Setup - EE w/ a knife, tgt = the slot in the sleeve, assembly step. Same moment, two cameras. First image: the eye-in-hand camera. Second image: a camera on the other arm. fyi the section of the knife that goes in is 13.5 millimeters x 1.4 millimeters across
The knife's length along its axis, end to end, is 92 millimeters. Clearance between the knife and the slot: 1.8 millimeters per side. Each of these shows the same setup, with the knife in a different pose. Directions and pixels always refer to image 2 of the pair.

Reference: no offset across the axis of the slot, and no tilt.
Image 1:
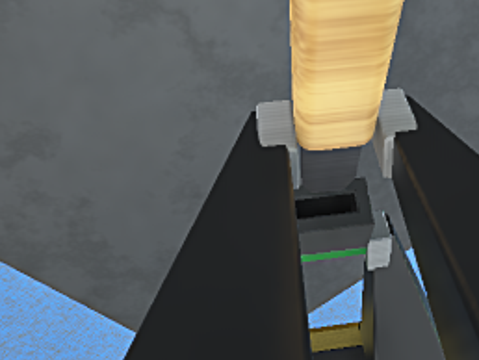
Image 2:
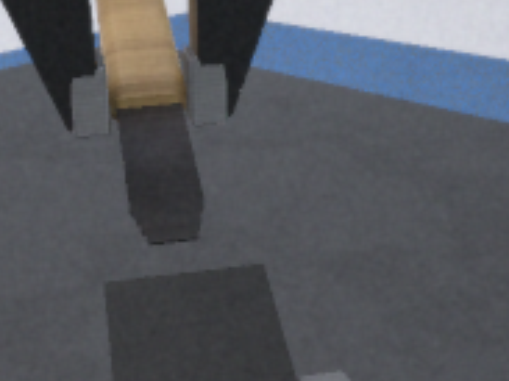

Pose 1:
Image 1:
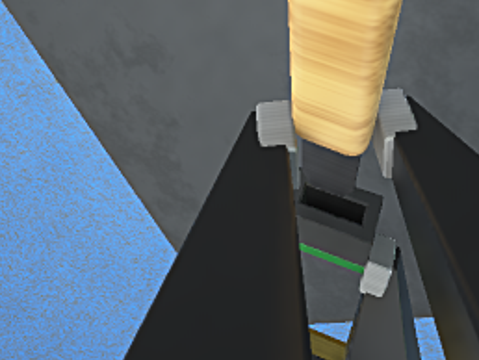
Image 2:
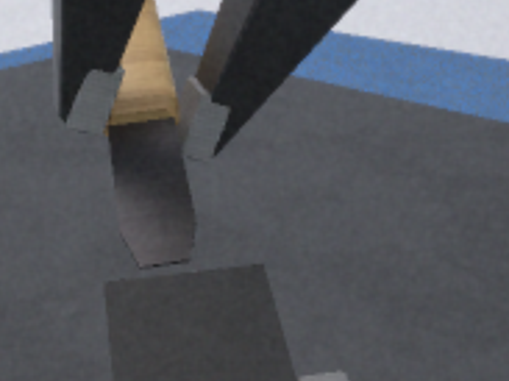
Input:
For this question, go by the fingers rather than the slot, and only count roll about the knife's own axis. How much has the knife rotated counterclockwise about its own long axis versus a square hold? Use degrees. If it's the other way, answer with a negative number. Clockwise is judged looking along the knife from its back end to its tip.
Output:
-29
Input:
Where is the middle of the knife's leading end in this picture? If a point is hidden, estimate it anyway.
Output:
(164, 264)
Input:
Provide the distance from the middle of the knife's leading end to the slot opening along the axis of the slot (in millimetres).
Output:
6.9 mm
